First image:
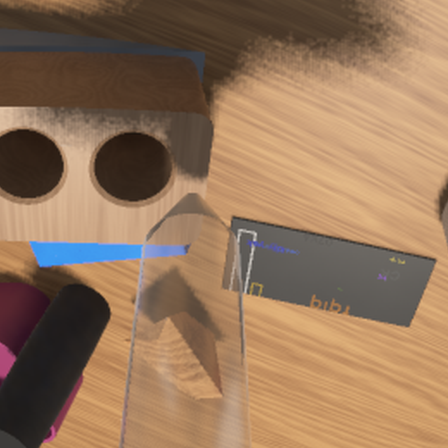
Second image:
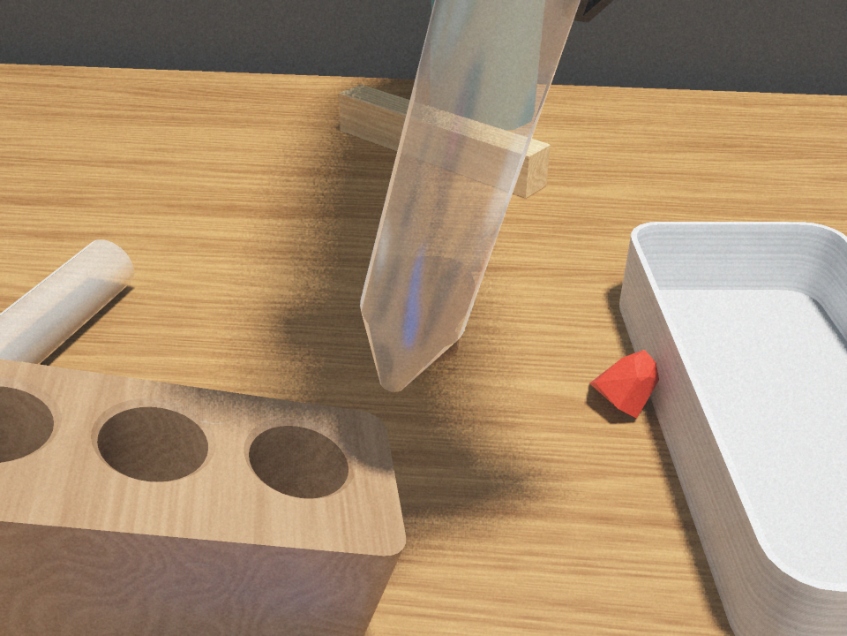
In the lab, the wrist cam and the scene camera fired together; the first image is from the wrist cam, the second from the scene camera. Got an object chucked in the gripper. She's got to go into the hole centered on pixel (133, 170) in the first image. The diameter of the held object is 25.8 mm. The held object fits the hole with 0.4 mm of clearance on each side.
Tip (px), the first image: x=192, y=201
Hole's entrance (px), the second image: x=300, y=456
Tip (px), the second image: x=392, y=383
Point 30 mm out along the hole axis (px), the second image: x=330, y=366
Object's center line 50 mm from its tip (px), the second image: x=441, y=218
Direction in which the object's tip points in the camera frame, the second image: [-0.24, 0.77, 0.60]
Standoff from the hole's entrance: 25.2 mm
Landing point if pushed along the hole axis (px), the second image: x=364, y=454
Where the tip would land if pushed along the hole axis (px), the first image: x=186, y=162
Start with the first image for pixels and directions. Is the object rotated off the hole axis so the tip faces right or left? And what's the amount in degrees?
Right, 6°
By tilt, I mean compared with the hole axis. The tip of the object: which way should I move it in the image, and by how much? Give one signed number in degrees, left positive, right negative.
6°
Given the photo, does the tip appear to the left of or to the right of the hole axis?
Right
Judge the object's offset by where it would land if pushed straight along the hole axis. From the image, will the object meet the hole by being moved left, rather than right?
Yes
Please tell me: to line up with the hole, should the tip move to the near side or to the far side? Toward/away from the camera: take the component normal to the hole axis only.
Far side
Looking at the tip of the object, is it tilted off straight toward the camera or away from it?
Toward
